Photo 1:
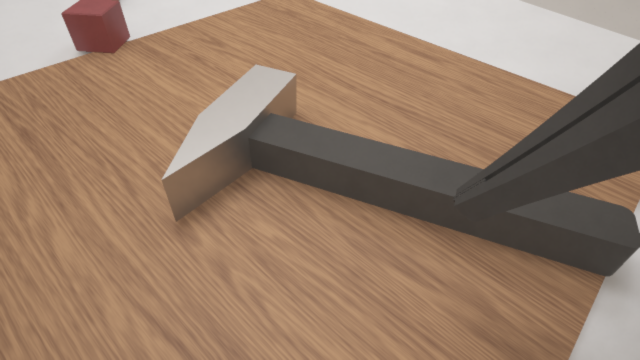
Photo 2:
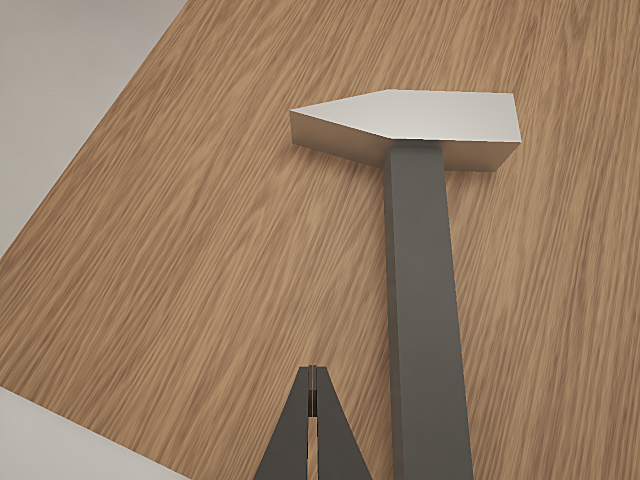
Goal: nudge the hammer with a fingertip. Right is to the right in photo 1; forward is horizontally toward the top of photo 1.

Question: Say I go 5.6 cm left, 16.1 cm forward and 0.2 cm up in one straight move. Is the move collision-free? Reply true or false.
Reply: true
